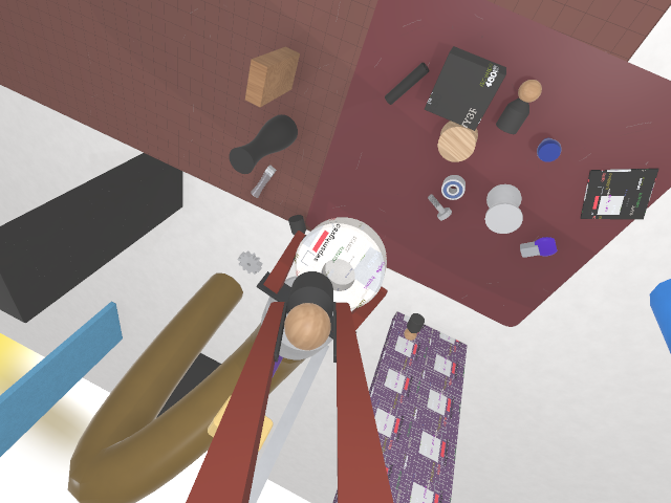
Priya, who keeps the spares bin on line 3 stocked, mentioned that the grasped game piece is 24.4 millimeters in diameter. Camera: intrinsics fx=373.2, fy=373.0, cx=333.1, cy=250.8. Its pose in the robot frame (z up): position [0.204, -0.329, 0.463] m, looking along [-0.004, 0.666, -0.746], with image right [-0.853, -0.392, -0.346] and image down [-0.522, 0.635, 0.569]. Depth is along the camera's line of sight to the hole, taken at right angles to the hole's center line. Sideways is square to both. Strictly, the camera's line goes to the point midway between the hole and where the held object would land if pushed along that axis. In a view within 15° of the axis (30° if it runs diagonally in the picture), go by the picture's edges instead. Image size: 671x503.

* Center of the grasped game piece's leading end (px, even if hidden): (312, 290)
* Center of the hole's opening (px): (338, 275)
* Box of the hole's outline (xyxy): [321, 258, 355, 291]
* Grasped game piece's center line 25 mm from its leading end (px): (309, 309)
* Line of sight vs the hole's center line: 23.2 deg
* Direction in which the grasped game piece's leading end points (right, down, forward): [0.00, -0.29, 0.96]
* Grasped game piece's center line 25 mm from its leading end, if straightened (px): (299, 309)
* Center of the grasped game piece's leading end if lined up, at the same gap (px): (318, 309)
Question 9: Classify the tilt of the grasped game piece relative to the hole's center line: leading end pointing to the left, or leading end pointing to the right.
Left
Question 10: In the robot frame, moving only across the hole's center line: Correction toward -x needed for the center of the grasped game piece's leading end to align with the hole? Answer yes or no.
Yes
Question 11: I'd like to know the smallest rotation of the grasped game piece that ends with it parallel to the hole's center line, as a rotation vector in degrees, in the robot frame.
[-6, 10, 4]
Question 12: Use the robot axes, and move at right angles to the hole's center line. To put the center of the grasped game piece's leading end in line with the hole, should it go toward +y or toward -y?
+y
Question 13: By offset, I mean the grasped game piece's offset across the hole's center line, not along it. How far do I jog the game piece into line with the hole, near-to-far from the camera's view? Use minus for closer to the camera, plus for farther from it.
+8.6 mm
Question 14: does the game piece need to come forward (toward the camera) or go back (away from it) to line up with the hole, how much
back, 8.6 mm
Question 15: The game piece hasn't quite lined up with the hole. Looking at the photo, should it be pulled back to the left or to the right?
It should be pulled back to the right.
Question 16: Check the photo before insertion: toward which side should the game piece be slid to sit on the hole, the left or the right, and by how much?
The right, 8.9 mm
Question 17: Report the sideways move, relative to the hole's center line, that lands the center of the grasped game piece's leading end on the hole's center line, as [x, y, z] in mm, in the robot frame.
[-9.0, 7.8, 3.3]
